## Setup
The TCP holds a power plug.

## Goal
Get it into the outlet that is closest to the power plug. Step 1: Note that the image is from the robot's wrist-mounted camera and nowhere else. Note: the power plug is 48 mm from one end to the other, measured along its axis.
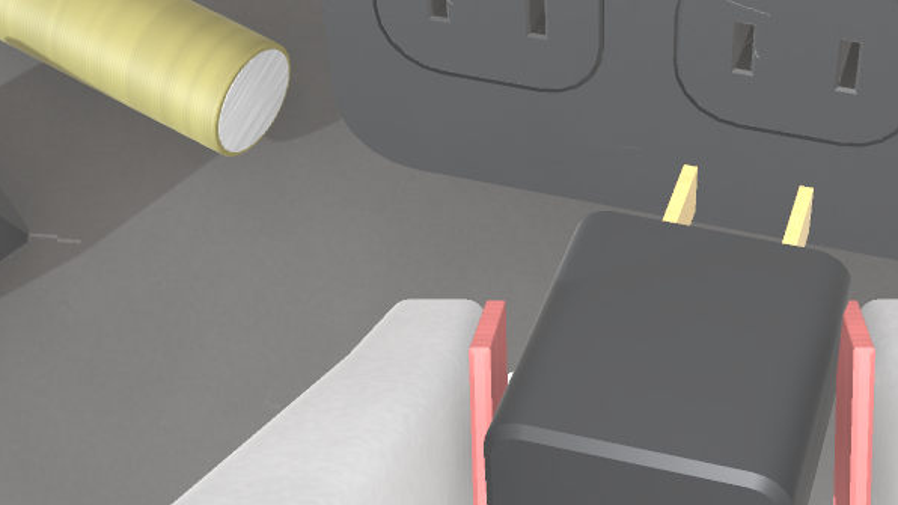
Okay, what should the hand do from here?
It's lined up and straight, so slide it straight in.
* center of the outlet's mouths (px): [795, 57]
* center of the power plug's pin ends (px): [747, 196]
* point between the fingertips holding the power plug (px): [671, 407]
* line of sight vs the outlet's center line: 37°
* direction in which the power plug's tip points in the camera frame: [0.24, -0.65, 0.72]
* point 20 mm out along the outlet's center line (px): [760, 161]
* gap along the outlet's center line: 26 mm
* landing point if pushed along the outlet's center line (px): [795, 57]
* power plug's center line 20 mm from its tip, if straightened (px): [704, 321]
